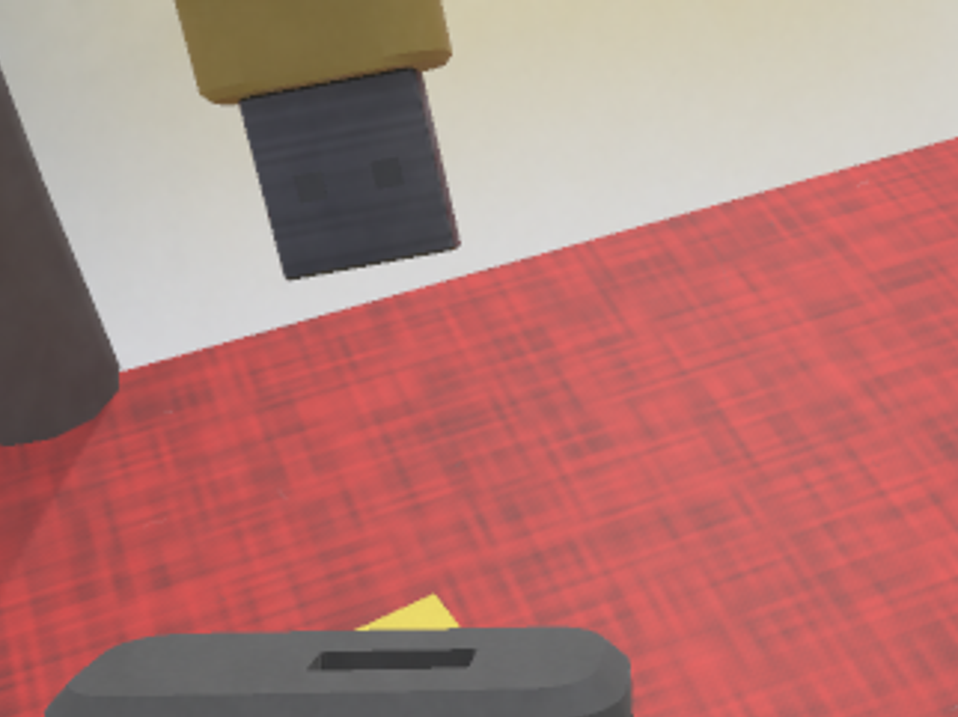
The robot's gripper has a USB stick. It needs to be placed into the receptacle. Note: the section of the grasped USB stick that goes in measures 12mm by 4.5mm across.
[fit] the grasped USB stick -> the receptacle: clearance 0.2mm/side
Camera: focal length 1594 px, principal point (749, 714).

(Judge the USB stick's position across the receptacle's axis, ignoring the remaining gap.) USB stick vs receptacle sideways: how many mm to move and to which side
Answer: 1.4 mm, left
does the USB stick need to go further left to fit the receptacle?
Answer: yes
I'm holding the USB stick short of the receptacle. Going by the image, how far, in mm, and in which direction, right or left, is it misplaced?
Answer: 1.4 mm, right
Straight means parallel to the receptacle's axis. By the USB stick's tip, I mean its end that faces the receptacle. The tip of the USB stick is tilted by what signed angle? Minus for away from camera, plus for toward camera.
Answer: +2.2°
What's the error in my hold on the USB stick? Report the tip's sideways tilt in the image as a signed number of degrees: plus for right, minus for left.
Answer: 8.7°
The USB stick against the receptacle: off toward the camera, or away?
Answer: toward the camera
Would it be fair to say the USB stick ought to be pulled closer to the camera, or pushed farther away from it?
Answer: pushed
